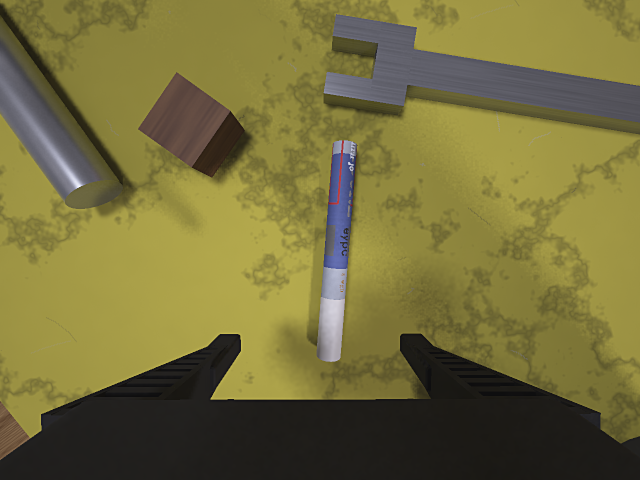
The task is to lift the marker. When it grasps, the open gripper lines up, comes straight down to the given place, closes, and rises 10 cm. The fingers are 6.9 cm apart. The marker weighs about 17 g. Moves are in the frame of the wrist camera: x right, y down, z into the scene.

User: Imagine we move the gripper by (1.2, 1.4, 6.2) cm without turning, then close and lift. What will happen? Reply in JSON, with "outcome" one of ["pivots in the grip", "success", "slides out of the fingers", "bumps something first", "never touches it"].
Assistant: {"outcome": "success"}

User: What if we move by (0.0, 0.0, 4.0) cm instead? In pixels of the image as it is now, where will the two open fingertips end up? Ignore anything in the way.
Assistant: (261, 316) and (378, 315)

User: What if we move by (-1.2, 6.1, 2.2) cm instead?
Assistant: (231, 443) and (364, 442)

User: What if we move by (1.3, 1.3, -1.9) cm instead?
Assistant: (261, 400) and (451, 399)

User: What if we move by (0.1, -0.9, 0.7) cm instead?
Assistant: (248, 317) and (397, 316)

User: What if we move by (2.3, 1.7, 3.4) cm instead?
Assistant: (299, 349) and (420, 349)

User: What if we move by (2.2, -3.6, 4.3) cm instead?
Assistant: (299, 255) and (414, 255)

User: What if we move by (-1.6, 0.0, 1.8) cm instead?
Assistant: (219, 329) and (356, 328)
